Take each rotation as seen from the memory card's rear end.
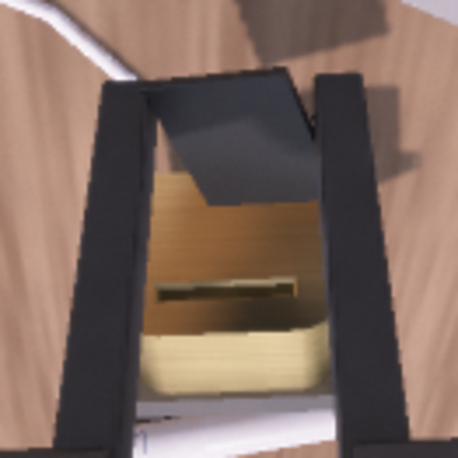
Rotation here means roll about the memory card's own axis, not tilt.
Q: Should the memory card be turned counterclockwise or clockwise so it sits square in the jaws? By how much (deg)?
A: 11° counterclockwise
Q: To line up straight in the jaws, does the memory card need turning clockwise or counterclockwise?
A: Counterclockwise
